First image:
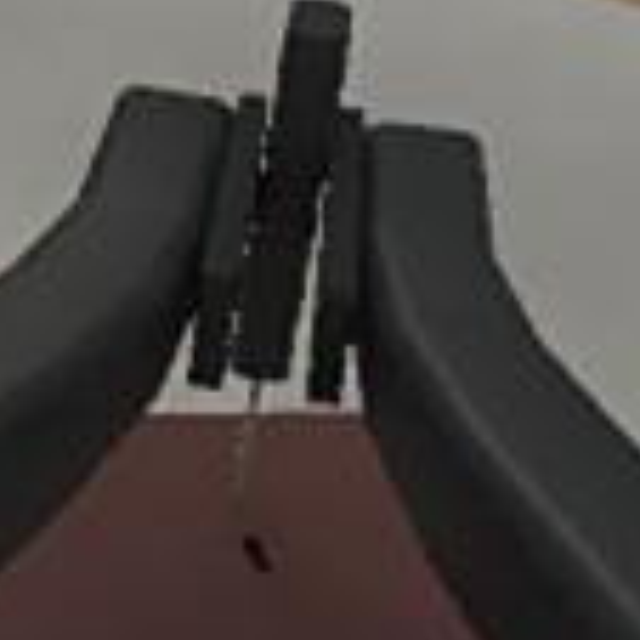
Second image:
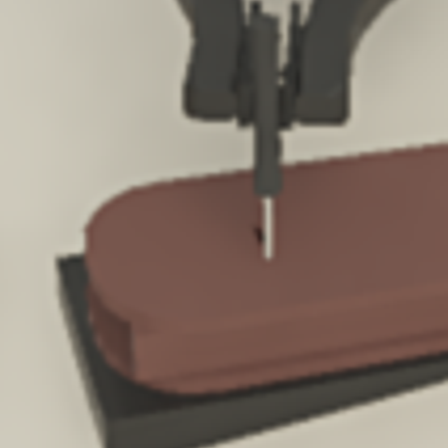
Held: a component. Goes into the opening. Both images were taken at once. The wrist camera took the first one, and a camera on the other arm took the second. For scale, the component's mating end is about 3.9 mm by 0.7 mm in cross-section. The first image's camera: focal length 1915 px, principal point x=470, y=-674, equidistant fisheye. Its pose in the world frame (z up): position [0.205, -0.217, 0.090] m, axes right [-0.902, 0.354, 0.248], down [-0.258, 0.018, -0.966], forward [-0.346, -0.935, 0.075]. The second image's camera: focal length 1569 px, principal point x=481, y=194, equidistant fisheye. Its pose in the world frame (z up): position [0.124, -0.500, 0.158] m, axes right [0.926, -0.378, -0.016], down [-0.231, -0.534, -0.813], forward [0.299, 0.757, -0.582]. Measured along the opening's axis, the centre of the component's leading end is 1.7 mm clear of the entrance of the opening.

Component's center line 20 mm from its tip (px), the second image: x=267, y=126
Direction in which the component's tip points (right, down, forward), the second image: [-0.05, 0.88, 0.47]
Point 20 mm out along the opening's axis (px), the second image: x=262, y=118

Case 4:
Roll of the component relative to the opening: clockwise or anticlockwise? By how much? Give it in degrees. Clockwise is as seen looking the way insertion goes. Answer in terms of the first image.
Unclear from this view: probably between 39° clockwise and 1° anticlockwise. A closer look or another angle would help.
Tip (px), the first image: x=239, y=477

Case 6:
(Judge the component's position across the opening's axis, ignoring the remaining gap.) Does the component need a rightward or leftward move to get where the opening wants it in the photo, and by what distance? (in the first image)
Rightward, 1.7 mm
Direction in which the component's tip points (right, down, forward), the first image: [-0.18, 0.98, 0.06]

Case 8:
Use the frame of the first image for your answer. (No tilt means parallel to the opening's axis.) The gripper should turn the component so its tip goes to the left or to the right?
So the tip goes to the right.

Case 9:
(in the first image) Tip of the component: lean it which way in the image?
Right

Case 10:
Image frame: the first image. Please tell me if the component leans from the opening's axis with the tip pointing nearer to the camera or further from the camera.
Further

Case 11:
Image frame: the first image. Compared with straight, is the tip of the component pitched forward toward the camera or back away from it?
The tip is pitched back away from the camera.
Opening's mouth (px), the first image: x=256, y=554
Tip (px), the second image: x=269, y=252
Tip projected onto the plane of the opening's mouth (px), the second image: x=269, y=261
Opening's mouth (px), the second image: x=259, y=234
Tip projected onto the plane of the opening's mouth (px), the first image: x=237, y=497
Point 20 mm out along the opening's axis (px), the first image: x=291, y=294

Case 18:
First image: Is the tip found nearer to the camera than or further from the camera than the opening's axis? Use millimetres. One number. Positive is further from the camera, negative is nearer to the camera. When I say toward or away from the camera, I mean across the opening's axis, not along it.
6.6
